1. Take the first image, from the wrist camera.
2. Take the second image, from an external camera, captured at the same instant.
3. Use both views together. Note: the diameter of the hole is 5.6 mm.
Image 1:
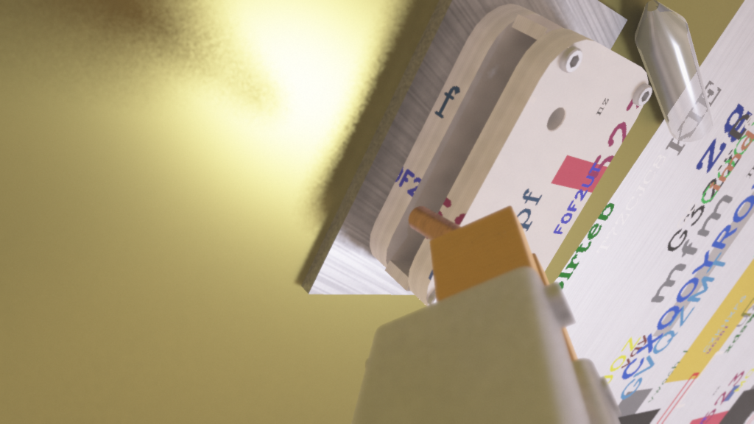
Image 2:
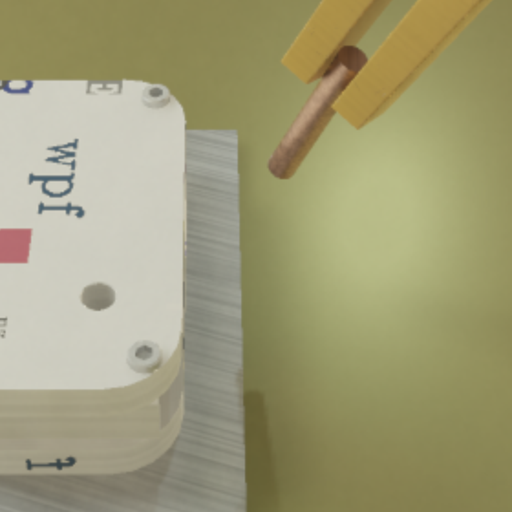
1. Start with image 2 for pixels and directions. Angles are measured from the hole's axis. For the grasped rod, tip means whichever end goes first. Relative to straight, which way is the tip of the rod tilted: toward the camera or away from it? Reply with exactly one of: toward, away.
away
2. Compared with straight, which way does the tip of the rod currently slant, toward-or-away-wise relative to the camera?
Away from the camera
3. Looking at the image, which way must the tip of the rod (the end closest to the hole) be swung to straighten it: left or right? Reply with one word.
right
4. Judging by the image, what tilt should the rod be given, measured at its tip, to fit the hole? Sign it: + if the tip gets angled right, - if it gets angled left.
18°
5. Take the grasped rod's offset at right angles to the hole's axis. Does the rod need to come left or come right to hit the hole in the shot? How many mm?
Left, 31 mm
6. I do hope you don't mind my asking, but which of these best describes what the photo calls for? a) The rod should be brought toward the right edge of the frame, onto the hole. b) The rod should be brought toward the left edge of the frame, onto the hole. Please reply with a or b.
b
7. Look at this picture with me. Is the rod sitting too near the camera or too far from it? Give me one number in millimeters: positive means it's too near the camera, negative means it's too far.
-27 mm
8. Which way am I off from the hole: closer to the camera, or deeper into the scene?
Deeper into the scene.
